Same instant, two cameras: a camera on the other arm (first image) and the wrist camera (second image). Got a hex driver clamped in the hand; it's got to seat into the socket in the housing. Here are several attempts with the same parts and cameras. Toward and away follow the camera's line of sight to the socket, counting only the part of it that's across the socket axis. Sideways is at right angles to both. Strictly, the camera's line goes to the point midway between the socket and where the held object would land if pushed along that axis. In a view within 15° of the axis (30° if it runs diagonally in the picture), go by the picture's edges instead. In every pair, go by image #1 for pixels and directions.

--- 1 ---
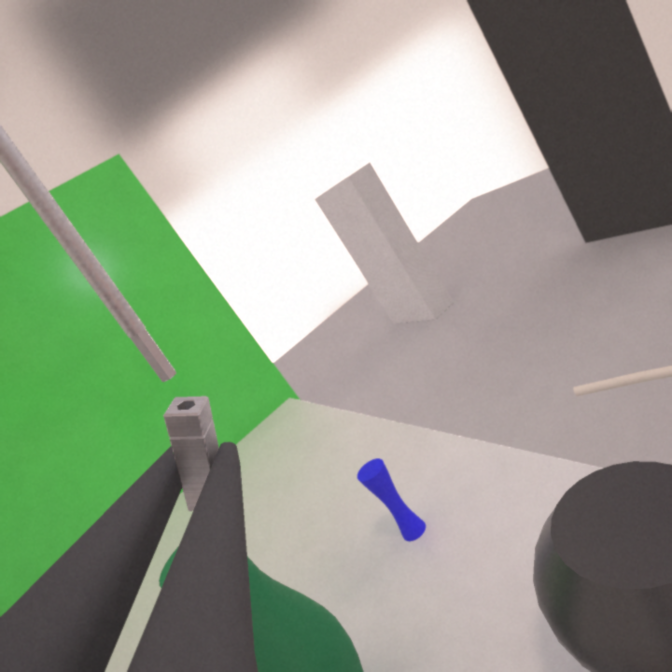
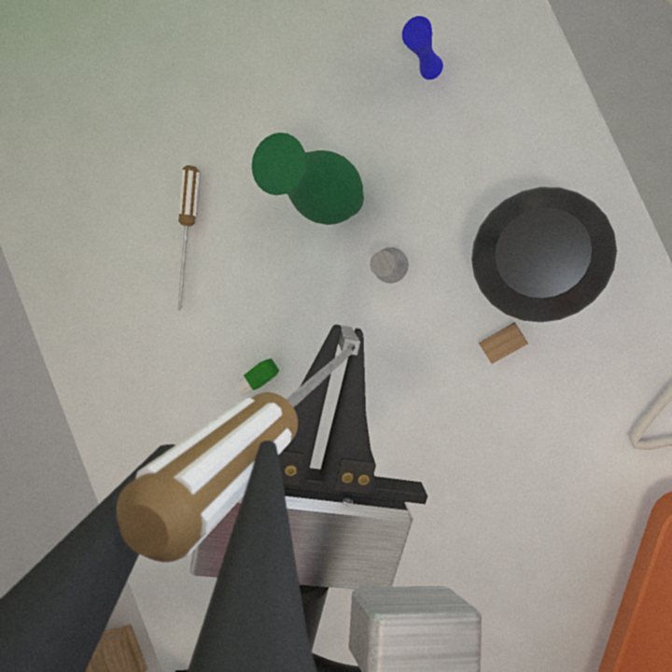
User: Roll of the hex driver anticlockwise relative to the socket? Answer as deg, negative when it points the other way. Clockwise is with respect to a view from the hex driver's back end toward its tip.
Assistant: -1
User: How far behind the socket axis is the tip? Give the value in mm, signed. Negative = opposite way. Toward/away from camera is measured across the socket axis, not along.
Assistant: 1
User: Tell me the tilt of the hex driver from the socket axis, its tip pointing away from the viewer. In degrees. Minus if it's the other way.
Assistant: -11
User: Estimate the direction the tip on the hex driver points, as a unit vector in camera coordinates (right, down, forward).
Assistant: [0.45, 0.82, 0.35]

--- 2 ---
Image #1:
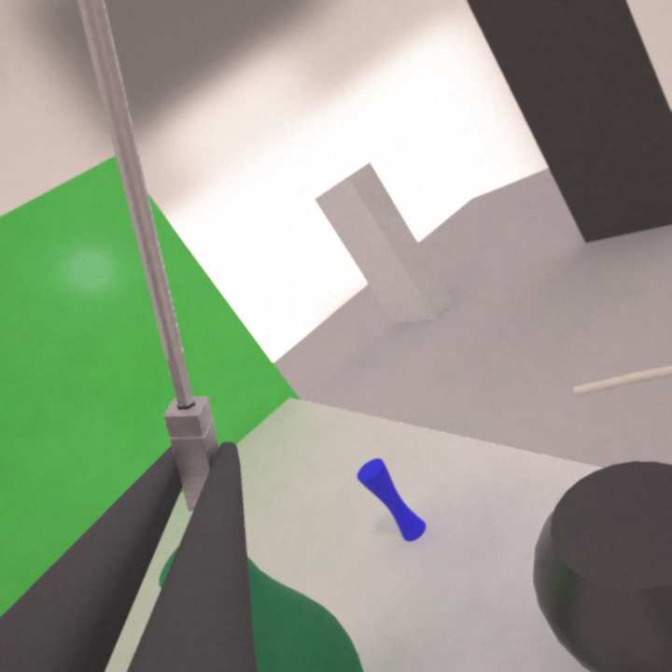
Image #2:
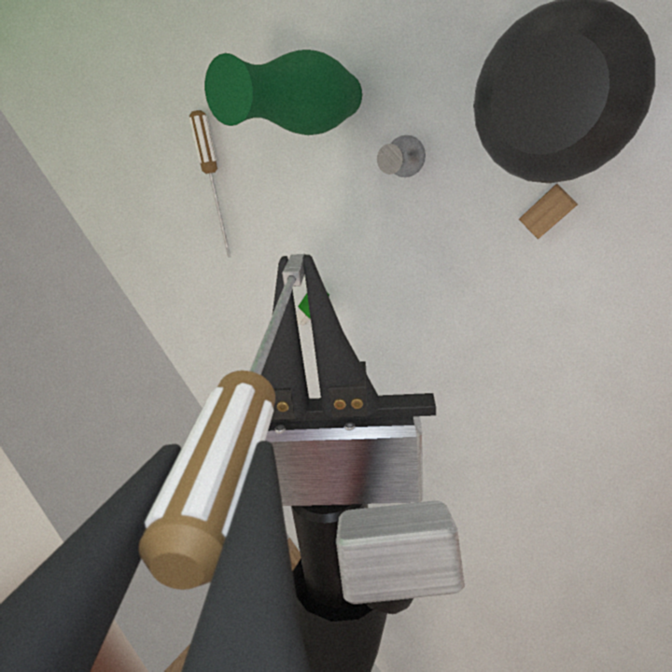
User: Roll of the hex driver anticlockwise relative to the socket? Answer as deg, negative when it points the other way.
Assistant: 0
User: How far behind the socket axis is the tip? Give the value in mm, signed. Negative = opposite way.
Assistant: 0
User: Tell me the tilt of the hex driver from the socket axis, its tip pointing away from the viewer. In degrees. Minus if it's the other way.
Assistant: 0
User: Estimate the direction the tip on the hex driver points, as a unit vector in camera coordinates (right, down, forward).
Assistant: [0.07, 0.90, 0.42]
